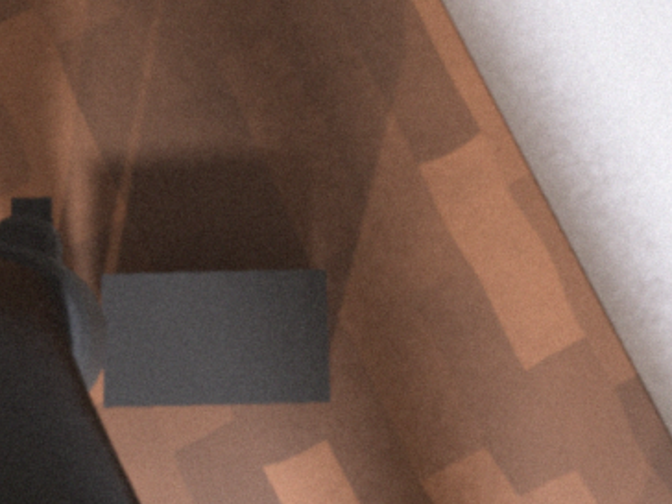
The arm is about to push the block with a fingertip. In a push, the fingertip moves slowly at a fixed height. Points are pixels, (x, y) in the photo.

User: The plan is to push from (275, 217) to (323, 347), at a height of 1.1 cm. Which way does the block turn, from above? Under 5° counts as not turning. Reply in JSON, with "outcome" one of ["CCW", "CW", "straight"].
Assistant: {"outcome": "CW"}
